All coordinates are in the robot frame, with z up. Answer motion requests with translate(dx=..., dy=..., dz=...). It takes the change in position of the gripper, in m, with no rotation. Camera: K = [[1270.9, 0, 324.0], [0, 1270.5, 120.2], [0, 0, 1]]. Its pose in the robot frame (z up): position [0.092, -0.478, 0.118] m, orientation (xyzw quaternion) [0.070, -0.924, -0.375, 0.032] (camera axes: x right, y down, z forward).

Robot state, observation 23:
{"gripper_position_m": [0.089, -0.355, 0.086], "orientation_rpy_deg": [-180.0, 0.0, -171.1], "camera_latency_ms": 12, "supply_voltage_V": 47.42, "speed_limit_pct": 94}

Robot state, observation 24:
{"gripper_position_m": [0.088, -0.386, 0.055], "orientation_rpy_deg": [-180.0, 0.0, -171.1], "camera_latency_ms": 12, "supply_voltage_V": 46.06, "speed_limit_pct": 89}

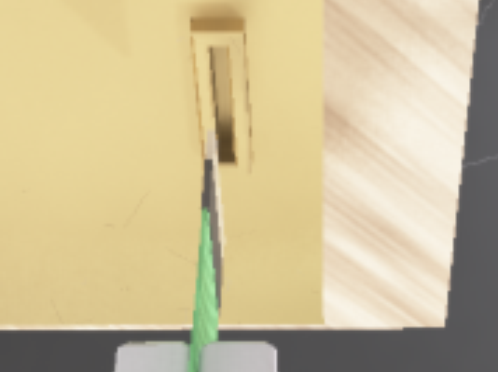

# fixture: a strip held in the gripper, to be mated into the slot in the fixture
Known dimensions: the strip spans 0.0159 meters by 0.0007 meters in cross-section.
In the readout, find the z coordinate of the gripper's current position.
0.055

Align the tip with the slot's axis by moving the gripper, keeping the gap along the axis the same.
translate(dx=0.000, dy=0.000, dz=0.000)

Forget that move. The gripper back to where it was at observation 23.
translate(dx=0.001, dy=0.031, dz=0.031)

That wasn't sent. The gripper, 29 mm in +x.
translate(dx=0.029, dy=0.000, dz=0.000)
